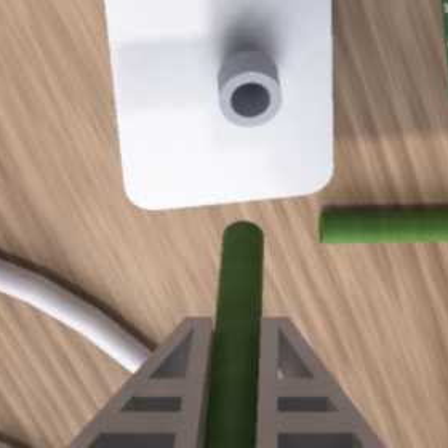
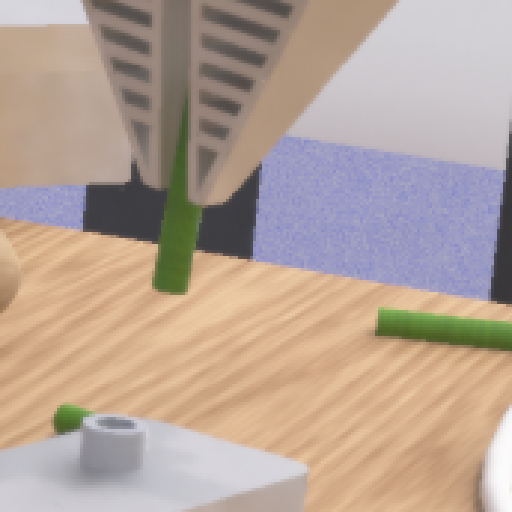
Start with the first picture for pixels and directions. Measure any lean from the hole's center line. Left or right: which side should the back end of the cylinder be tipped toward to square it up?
Right
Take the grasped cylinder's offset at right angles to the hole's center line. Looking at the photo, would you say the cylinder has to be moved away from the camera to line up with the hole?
No
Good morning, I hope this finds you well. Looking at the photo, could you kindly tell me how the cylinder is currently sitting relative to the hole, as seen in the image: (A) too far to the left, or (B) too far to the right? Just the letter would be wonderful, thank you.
A
